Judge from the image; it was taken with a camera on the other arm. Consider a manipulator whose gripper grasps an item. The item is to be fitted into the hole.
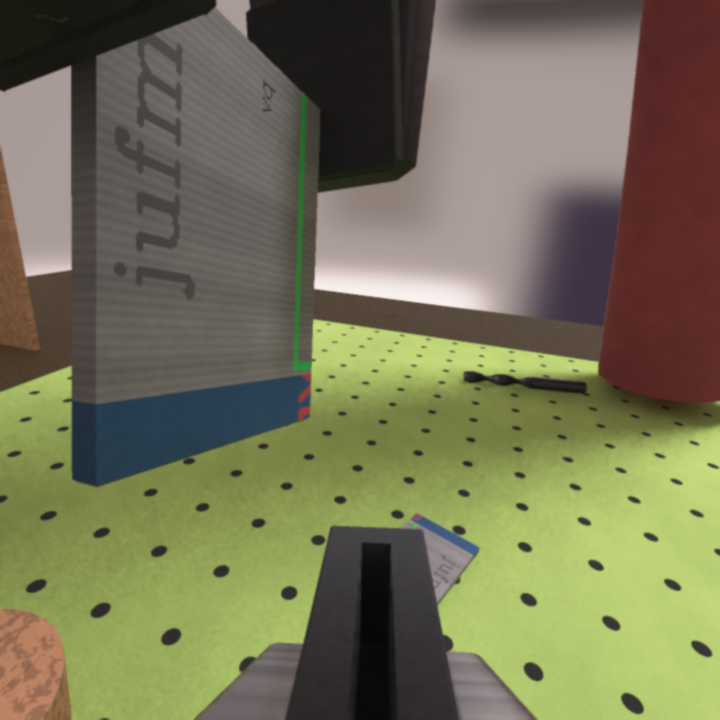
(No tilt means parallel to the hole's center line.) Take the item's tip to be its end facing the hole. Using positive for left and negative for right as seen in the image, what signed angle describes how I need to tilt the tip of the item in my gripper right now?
-2°

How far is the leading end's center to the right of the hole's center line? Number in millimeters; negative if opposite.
-12.6

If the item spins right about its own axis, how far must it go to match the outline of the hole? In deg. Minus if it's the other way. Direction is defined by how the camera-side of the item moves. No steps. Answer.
21

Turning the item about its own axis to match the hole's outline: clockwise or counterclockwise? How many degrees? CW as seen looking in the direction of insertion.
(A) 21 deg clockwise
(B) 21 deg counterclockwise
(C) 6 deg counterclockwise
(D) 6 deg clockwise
B

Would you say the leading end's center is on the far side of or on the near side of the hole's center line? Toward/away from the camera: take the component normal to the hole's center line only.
far side

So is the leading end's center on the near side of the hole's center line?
no

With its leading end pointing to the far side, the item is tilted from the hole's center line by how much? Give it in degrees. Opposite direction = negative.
-2

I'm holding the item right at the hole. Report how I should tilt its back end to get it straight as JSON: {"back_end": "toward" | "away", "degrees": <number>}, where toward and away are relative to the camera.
{"back_end": "toward", "degrees": 2}

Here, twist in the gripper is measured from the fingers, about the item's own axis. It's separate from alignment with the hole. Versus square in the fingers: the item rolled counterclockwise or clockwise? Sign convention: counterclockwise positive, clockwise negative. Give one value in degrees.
0

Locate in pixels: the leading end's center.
[225, 441]

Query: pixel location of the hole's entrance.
[374, 619]

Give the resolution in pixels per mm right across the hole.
11.4

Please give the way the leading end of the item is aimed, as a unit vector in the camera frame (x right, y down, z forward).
[-0.04, 1.00, 0.07]

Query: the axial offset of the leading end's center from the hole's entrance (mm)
15.6 mm

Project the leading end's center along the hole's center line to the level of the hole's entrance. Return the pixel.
[228, 617]
